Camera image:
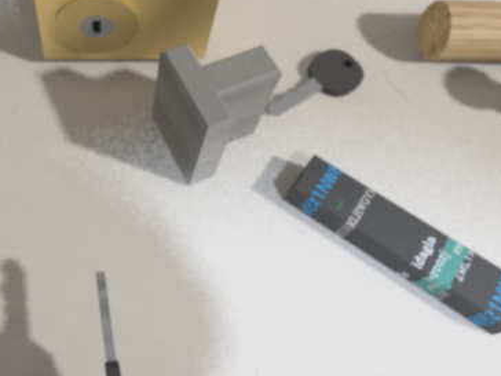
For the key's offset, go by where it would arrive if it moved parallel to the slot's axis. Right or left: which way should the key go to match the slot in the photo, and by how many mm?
Left, 1.6 mm
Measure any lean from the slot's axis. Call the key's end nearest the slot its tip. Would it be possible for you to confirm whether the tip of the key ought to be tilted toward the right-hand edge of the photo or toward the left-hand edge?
It ought to be tilted toward the right-hand edge.
